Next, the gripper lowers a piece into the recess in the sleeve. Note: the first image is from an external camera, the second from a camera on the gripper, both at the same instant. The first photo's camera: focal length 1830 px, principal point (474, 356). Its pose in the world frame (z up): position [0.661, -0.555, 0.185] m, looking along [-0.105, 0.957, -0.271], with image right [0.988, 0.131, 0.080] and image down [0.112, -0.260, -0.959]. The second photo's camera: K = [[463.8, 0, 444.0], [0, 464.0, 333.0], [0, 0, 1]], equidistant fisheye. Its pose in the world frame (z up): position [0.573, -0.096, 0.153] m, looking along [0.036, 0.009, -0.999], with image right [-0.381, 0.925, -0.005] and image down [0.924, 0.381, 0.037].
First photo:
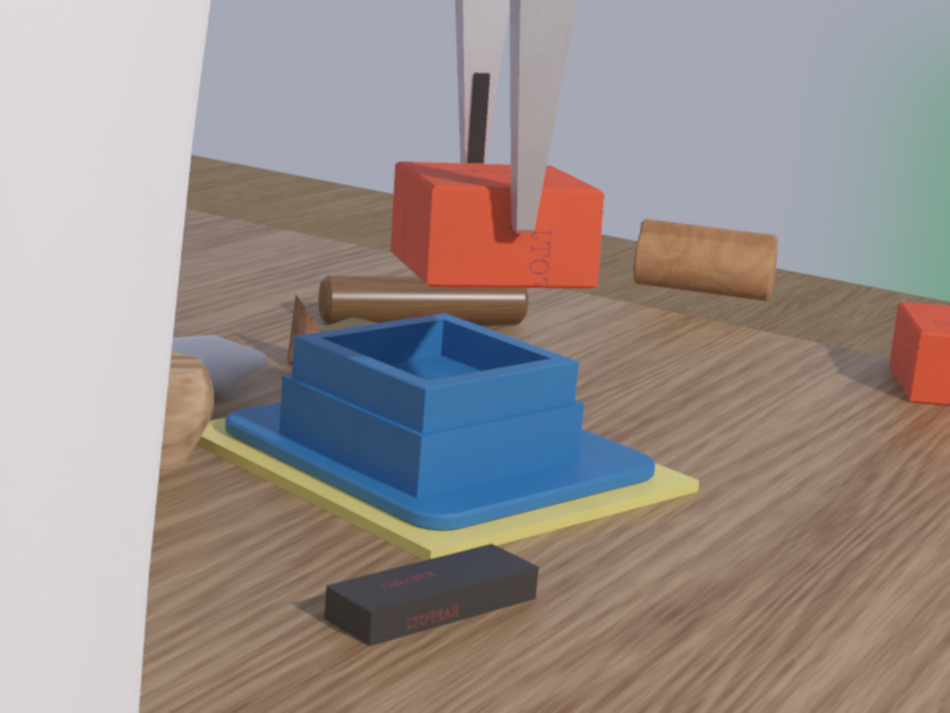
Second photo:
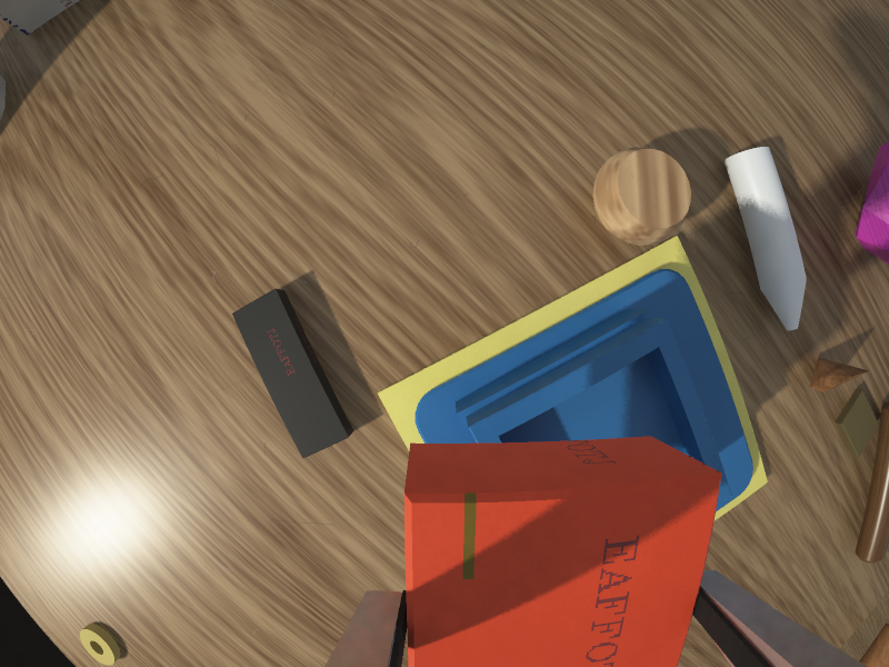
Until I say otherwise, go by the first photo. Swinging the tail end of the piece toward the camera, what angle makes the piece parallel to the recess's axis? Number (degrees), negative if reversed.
2.4

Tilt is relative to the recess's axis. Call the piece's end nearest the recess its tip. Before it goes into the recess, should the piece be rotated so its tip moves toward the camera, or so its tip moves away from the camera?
It should be rotated so its tip moves away from the camera.

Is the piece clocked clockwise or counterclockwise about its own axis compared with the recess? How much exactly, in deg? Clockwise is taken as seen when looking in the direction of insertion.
Clockwise, 28.1°

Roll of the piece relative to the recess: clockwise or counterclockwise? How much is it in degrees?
Clockwise, 28.1°

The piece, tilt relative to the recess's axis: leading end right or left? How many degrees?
Right, 1.1°

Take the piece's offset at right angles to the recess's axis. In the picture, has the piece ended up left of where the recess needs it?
No

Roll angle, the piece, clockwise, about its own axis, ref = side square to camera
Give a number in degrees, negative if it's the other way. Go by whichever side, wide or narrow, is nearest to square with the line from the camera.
-15.6

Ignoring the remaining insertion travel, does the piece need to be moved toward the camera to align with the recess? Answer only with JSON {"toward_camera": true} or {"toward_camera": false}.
{"toward_camera": false}

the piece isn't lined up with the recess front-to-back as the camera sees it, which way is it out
forward, toward the camera
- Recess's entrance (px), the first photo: (436, 348)
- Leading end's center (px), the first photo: (490, 271)
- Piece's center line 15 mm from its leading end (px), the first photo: (493, 217)
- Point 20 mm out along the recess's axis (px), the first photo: (441, 282)
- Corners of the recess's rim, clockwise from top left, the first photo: (320, 337), (443, 319), (551, 358), (427, 380)
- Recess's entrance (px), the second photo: (617, 468)
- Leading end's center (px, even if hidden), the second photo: (529, 551)
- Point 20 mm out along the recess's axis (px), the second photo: (646, 495)
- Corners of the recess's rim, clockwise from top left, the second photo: (498, 436), (659, 346), (713, 492), (571, 576)
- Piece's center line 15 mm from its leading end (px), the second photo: (547, 590)
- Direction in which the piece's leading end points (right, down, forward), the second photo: [-0.04, -0.03, 1.00]
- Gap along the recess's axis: 31 mm
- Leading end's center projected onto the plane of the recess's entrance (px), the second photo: (510, 495)
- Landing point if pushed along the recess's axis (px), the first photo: (481, 377)

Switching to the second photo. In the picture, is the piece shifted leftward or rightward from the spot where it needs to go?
It's shifted leftward.

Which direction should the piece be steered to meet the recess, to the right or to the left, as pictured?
It should be steered to the right.
